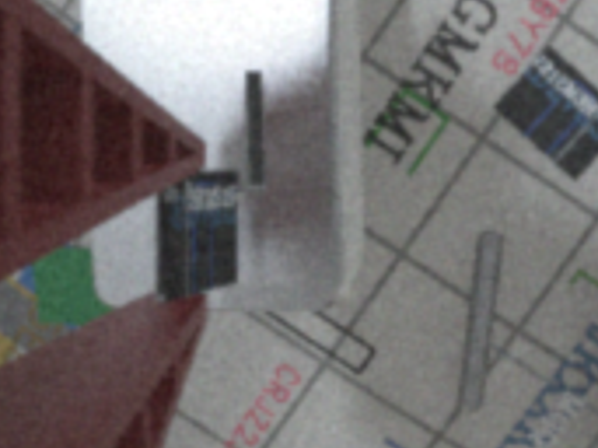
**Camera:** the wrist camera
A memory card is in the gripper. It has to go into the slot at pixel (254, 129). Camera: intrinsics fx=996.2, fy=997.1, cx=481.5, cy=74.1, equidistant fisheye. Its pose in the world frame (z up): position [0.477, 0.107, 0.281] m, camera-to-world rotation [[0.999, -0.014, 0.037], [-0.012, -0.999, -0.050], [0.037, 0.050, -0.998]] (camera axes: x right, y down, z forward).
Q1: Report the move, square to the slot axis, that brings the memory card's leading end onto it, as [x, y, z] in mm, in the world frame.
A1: [3.0, 19.0, 0.0]

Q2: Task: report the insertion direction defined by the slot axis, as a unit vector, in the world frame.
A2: [0.00, 0.00, -1.00]

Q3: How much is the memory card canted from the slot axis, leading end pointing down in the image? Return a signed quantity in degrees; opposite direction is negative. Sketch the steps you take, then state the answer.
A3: Leading end at x=233, y=226
30 mm back along its center line: x=165, y=235
If it were straight, that would be at x=200, y=259
The difference has a component of 21.4 px up in the image
At about 5.38 px/mm, that's 21.4 / 5.38 = 4.0 mm
Its rear end leans asin(4.0 / 30) = 8° that way, so its leading end points down in the image
Final answer: 8

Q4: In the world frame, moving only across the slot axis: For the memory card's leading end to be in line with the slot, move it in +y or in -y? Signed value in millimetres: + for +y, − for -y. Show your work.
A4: Move right ≈ 2.7 mm, along [1.00, -0.01, 0.00]
Move down in the image ≈ -19.1 mm, along [-0.01, -1.00, 0.00]
y: 2.7 × -0.01 + -19.1 × -1.0 = 19.1 mm
Final answer: 19.1

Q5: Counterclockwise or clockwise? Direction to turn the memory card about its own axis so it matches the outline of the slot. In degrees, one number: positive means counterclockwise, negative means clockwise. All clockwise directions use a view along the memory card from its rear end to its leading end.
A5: 2

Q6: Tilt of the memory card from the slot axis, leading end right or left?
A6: right

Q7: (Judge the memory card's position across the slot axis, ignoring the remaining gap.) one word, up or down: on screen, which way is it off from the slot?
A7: down

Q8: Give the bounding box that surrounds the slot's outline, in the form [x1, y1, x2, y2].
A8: [246, 72, 264, 186]

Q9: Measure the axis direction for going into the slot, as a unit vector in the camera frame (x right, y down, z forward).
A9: [-0.04, -0.05, 1.00]

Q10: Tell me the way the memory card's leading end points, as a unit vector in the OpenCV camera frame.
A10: [0.19, 0.08, 0.98]

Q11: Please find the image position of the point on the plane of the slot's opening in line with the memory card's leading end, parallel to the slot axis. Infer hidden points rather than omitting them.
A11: x=245, y=215
